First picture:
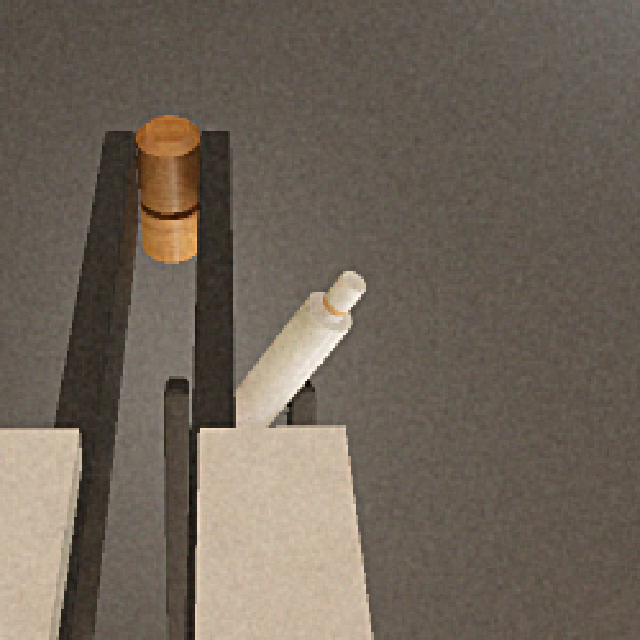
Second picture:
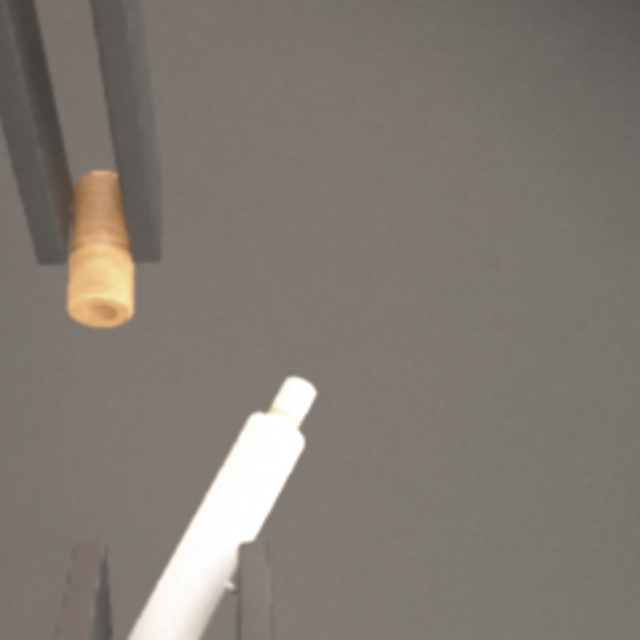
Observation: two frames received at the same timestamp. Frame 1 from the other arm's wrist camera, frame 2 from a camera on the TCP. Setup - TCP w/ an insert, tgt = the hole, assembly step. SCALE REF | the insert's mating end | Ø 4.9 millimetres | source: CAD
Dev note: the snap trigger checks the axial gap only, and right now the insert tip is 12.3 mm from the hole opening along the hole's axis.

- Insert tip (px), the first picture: (354, 281)
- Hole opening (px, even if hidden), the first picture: (172, 242)
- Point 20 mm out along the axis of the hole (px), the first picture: (176, 325)
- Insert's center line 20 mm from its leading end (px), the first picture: (298, 350)
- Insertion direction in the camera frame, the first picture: [0.00, -0.80, -0.59]
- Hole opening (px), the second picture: (100, 312)
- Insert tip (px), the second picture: (300, 387)
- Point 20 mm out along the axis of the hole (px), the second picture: (97, 428)
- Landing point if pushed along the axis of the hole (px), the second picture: (298, 317)
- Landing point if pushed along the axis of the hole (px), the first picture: (359, 229)
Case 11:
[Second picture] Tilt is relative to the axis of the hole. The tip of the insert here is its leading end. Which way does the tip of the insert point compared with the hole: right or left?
Right
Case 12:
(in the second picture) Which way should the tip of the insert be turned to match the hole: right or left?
Left
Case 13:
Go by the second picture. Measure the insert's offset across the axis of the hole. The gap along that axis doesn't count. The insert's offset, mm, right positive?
31.5 mm
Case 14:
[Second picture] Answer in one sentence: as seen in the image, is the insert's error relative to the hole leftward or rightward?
Its error is rightward.
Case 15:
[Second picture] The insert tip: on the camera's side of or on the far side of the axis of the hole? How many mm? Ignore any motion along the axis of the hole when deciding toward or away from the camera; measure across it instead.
1.5 mm to the far side
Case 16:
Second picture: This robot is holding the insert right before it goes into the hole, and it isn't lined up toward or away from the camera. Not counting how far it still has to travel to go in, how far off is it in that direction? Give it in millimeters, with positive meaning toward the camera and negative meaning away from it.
-1.5 mm
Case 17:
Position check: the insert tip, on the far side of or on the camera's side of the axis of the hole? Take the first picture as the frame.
Far side
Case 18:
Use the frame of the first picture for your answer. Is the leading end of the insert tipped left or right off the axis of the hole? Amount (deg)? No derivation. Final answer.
28 degrees right
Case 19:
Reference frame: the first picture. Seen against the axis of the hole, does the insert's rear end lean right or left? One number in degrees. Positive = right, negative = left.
-28
